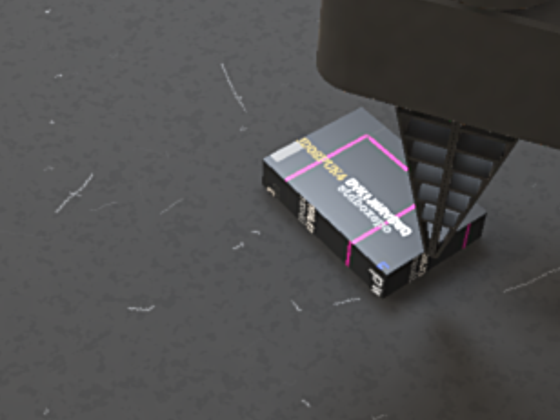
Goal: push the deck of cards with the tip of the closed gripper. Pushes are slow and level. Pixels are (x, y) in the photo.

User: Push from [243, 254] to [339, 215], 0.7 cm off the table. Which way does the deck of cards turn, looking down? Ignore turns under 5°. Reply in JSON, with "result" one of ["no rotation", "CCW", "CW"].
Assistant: {"result": "no rotation"}
